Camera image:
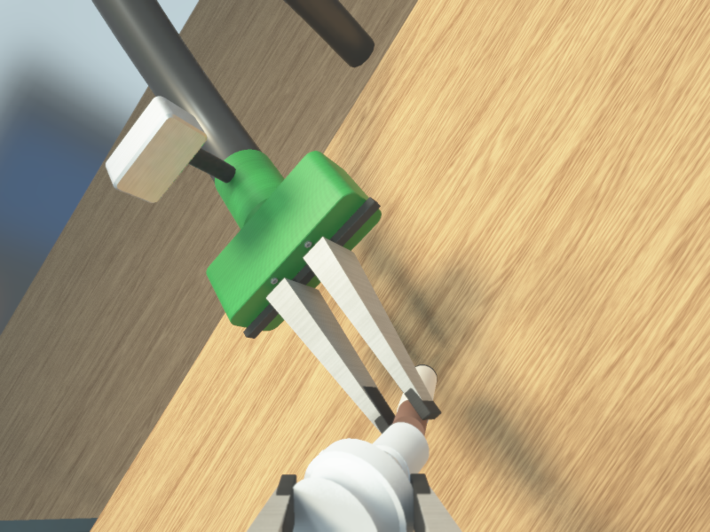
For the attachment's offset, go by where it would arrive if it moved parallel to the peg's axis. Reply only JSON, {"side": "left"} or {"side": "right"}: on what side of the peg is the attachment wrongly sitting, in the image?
{"side": "right"}
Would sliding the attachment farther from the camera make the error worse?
No
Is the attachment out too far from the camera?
No
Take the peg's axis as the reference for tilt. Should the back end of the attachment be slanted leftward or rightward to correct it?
It should be slanted rightward.
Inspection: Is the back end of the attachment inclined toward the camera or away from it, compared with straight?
The back end is inclined 9.4° away from the camera.
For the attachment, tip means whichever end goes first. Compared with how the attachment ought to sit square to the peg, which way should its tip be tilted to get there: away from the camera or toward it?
Away from the camera
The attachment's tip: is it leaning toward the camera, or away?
toward
